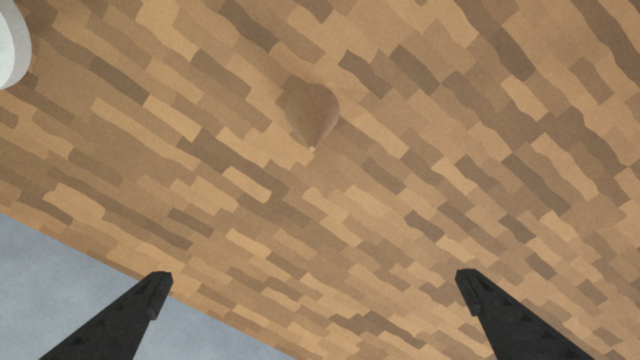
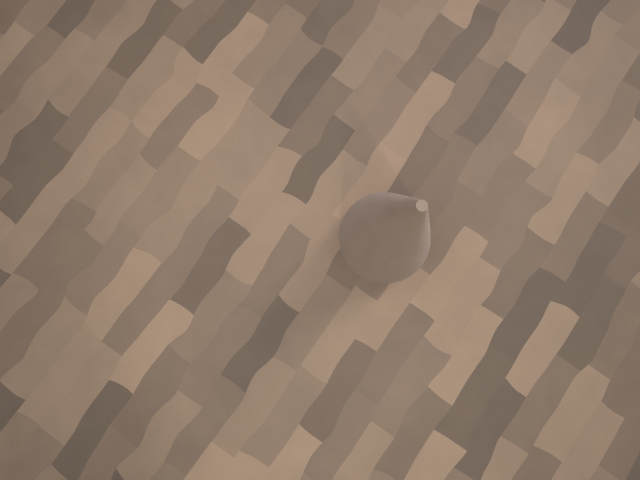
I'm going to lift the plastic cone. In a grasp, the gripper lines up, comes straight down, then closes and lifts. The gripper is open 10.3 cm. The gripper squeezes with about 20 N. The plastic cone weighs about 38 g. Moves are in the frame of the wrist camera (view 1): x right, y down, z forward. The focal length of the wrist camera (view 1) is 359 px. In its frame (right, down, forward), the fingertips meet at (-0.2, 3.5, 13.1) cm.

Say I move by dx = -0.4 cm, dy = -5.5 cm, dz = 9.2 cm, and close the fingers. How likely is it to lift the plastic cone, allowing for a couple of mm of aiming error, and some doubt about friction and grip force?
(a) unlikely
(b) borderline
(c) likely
b

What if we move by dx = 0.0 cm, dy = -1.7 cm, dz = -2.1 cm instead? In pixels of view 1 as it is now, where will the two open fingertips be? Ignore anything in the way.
(144, 240) and (481, 237)

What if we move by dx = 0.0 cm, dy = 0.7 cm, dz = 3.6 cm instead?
(204, 271) and (426, 269)

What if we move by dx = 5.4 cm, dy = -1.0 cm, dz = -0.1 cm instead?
(322, 250) and (604, 248)
